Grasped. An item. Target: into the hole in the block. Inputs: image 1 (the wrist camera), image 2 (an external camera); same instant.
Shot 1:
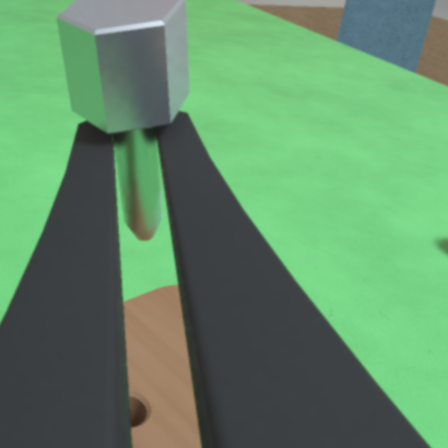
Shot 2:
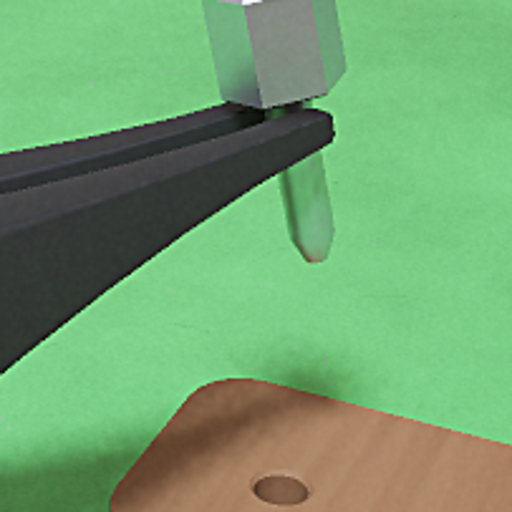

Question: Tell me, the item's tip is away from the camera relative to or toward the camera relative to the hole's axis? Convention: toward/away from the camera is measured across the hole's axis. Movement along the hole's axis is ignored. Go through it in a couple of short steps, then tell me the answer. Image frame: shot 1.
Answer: Shot 1: tip at (144, 234), hole at (126, 408)
Shot 2: tip at (316, 258), hole at (281, 486)
Let g be the gap along the axis, d the offset away from shot 1's camera, and s the offset to the right in shot 1
s ≈ -0.5 mm
In shot 1 it looks 31.8 mm out along the axis: 0.7 g + 0.71 d = 31.8
In shot 2 it looks 2.2 mm across the axis (right is positive): 0.85 d + 0.52 s = 2.2
Solving: g = 42.5 mm, d = 2.9 mm
So: Away
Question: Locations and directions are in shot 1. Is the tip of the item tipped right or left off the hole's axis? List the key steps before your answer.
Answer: Tip at (144, 234)
30 mm back along its center line: (130, 100)
If it were straight, that would be at (162, 87)
The difference has a component of 28.8 px left
At about 5.81 px/mm, that's 28.8 / 5.81 = 5.0 mm
Its tail end leans asin(5.0 / 30) = 10° that way, so its tip points right
So: Right
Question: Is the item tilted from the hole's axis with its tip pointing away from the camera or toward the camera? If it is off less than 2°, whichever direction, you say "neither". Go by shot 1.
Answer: Away
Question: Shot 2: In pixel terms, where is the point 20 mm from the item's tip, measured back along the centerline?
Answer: (295, 142)
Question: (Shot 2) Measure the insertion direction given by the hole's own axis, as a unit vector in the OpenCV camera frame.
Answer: [-0.06, 0.92, 0.39]
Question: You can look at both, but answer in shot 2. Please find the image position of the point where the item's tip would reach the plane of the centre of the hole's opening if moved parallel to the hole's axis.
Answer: (295, 481)
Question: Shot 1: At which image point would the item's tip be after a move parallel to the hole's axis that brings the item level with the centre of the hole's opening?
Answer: (125, 398)
